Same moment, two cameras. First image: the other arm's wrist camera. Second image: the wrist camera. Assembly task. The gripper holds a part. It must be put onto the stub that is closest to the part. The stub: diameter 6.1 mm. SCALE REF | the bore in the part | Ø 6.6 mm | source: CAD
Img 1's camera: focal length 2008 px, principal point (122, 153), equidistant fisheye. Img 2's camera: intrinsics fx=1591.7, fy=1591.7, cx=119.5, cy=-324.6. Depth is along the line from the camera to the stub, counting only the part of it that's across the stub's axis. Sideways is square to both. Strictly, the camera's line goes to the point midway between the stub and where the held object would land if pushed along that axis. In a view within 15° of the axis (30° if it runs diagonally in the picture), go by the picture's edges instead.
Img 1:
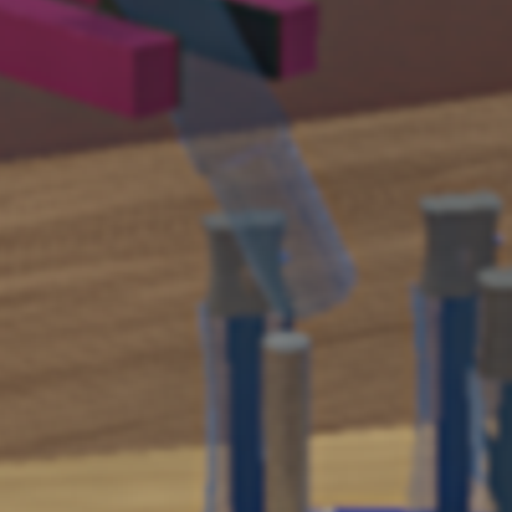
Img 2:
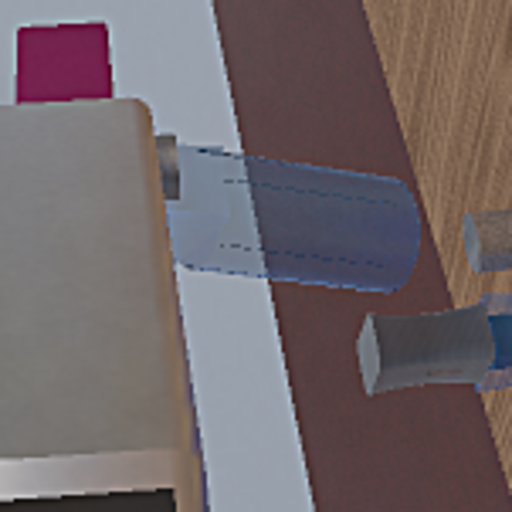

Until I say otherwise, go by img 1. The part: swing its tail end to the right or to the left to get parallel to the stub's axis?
Right
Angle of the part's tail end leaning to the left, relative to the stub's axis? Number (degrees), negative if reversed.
+23
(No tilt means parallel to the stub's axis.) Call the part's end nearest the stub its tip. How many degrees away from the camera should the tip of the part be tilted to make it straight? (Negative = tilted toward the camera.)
-7°
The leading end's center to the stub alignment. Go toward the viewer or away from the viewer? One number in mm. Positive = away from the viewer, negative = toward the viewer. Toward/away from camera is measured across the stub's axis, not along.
+2
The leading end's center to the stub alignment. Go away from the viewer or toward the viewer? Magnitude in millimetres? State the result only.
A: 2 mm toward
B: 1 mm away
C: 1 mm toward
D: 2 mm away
D
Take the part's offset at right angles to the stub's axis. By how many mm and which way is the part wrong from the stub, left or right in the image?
4 mm right
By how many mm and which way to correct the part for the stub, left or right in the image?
4 mm left
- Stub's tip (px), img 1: (286, 341)
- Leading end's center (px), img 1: (316, 294)
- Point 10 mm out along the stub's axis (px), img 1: (285, 272)
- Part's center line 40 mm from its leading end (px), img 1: (188, 37)
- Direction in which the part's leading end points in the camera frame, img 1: [0.44, 0.83, 0.35]
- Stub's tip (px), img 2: (471, 242)
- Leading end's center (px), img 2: (390, 234)
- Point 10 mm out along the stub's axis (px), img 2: (379, 251)
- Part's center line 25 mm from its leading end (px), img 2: (188, 207)
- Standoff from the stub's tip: 8 mm
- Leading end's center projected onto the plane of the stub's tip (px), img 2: (458, 228)
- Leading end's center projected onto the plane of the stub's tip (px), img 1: (316, 347)
